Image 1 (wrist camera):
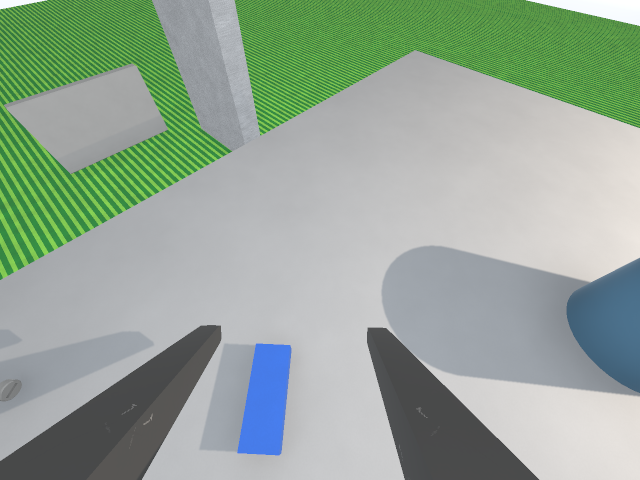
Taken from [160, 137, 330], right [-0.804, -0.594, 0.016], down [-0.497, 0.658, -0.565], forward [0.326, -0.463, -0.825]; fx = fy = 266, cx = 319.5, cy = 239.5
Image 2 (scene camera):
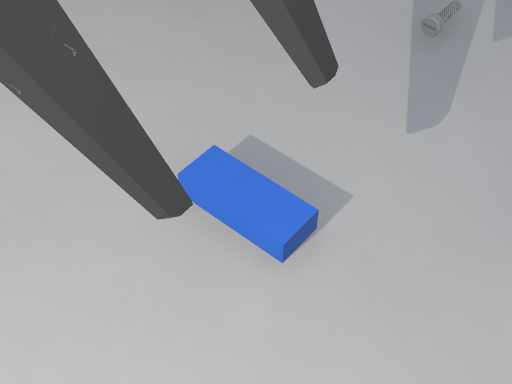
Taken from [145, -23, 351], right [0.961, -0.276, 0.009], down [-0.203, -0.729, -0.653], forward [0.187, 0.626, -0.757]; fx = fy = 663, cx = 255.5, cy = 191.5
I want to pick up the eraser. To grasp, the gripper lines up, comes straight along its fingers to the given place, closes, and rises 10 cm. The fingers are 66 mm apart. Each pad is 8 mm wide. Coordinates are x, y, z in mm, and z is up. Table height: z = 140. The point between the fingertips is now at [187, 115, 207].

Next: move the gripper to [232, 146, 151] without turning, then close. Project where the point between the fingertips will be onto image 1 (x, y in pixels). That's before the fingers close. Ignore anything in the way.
[213, 354]

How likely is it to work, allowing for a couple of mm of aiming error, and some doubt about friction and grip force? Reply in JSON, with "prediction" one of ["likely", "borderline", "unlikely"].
{"prediction": "unlikely"}
